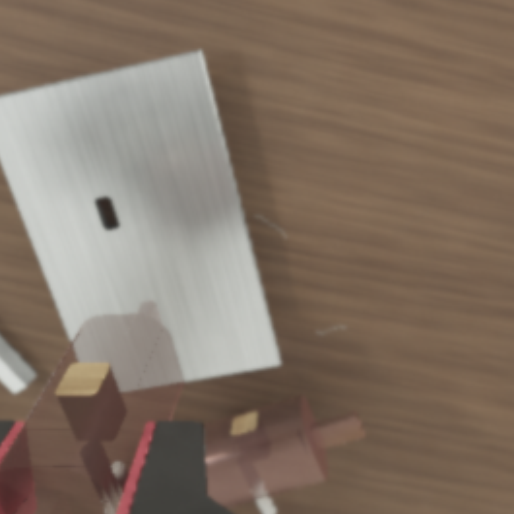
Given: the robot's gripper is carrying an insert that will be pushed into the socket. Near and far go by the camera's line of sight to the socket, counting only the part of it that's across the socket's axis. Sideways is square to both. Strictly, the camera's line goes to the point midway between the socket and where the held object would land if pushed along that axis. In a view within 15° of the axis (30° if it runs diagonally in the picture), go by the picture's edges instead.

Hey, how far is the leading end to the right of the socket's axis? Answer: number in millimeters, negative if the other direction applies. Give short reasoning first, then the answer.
Leading end at (152, 314), socket at (107, 213)
Gap along the axis ≈ 24.7 mm
Pushed straight in, it lands at (176, 254)
Its miss has a component of 80.6 px to the right
Scale that way ≈ 5.04 px/mm
Offset = 80.6 / 5.04 = 16.0 mm
Final answer: 16.0
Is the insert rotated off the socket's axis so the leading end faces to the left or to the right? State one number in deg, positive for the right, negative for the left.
0
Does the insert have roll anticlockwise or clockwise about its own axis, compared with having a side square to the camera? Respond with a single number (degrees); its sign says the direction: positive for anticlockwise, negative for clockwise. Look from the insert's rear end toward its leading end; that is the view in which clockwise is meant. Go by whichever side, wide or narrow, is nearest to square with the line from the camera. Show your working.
Across its leading end, its midline runs from (145, 315) to (159, 314)
Square to the camera, that would run from (145, 311) to (159, 317)
So it's rolled about 33° anticlockwise
Final answer: 33
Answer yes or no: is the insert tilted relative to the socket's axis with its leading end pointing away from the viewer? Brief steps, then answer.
If it were straight, the insert would be seen about 32° from end-on
It's seen about 43° from end-on
Its rear end leans 43 - 32 = 11° away from the viewer, so its leading end points toward the viewer
Final answer: No
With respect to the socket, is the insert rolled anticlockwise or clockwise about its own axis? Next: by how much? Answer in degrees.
Clockwise, 5°
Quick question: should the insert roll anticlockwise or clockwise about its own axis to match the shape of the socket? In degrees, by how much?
Anticlockwise, 5°
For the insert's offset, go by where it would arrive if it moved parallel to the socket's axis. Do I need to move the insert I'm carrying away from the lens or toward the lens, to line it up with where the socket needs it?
I need to move it toward the lens.
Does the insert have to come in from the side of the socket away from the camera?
Yes
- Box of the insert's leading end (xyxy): [140, 300, 164, 329]
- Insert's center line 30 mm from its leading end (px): (86, 460)
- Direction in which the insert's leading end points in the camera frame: [0.13, -0.53, 0.84]
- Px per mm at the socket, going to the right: 5.2
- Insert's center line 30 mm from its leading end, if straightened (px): (105, 432)
